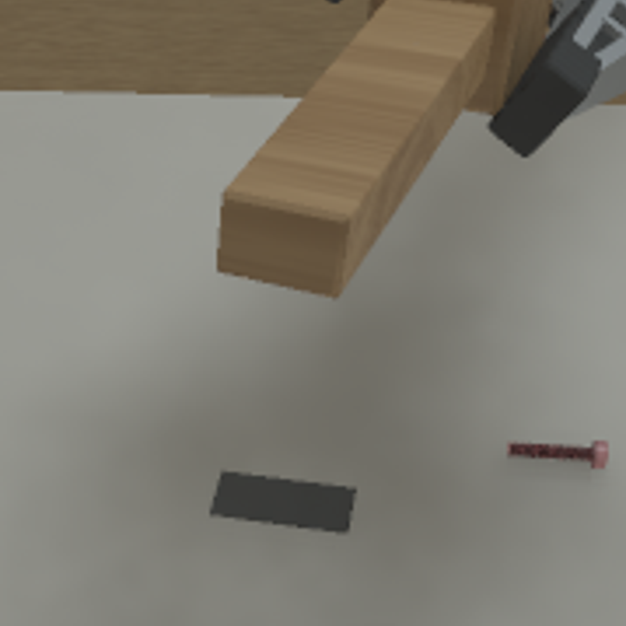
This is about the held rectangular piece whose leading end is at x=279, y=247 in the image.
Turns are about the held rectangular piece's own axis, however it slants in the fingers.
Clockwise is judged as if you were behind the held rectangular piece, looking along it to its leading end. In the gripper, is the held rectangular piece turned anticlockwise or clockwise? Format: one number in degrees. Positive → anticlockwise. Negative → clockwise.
-30.4
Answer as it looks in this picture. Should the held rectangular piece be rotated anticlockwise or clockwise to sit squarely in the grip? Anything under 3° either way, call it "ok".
Clockwise
